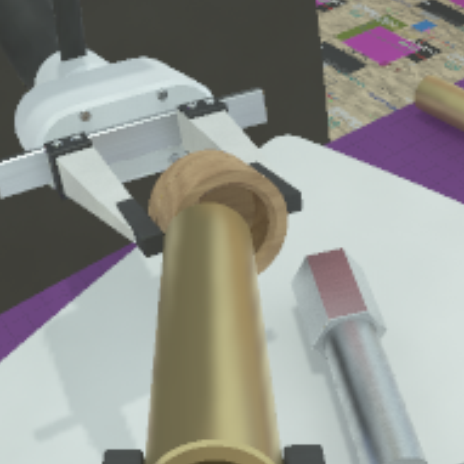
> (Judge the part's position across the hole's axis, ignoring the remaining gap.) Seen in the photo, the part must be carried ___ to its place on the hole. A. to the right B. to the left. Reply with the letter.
A
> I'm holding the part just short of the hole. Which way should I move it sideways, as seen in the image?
Right.
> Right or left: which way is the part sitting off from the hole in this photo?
left
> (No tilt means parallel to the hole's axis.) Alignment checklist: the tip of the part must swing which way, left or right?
left
